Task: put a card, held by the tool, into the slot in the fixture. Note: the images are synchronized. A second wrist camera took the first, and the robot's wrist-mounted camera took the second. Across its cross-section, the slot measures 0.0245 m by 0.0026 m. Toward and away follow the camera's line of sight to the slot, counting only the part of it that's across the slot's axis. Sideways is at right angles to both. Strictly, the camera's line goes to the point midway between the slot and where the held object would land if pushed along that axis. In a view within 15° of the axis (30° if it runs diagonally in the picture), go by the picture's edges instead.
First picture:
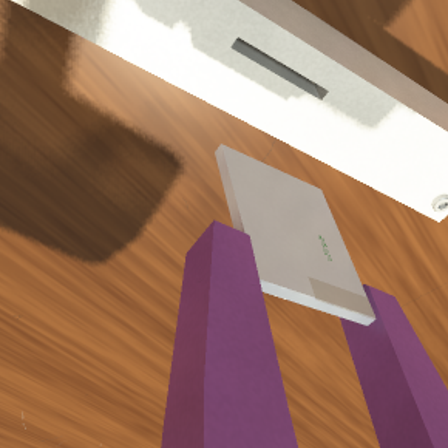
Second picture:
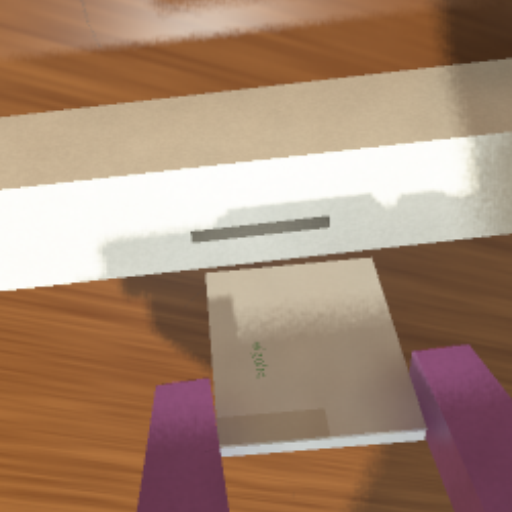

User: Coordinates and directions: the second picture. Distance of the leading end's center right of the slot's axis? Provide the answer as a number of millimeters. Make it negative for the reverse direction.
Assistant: 2.8
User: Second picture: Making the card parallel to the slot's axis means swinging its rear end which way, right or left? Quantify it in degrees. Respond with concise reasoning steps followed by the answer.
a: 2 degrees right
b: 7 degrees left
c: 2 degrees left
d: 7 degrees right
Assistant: Leading end at (288, 270)
30 mm back along its center line: (319, 430)
If it were straight, that would be at (328, 429)
The difference has a component of 9.0 px left
At about 8.56 px/mm, that's 9.0 / 8.56 = 1.1 mm
Its rear end leans asin(1.1 / 30) = 2° that way, so its leading end points right
Final answer: a
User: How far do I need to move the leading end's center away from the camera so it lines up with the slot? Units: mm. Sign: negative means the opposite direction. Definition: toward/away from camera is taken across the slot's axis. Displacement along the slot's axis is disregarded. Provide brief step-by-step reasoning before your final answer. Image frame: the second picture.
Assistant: The second picture: leading end at (288, 270), slot at (260, 229)
The first picture: leading end at (270, 171), slot at (281, 70)
Let g be the gap along the axis, d the offset away from the second picture's camera, and s the offset to the right in the second picture
s ≈ 2.8 mm
In the second picture it looks 6.6 mm out along the axis: 0.6 g + 0.8 d - 0.01 s = 6.6
In the first picture it looks 15.9 mm out along the axis: 0.52 g - 0.57 d - 0.64 s = 15.9
Solving: g = 23.7 mm, d = -9.5 mm
Final answer: 9.5
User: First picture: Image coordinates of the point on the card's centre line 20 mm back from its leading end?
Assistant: (296, 247)
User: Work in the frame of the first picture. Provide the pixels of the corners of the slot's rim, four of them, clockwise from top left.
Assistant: (237, 36), (329, 91), (321, 100), (230, 47)
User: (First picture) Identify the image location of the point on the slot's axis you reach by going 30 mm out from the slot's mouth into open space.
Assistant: (317, 156)
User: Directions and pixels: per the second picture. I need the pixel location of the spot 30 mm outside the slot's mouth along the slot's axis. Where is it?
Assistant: (287, 348)
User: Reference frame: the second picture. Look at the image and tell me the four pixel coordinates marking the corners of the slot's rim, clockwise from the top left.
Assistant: (190, 231), (329, 215), (329, 227), (191, 243)
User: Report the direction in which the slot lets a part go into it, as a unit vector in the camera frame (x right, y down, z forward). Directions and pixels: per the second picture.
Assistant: [-0.07, -0.69, 0.72]
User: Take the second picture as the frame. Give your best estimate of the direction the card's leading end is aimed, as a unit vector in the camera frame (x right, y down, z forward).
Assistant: [-0.03, -0.69, 0.72]
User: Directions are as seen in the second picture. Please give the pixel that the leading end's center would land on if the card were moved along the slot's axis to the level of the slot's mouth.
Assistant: (265, 181)
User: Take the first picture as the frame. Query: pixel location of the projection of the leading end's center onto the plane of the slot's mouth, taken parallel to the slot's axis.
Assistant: (249, 103)
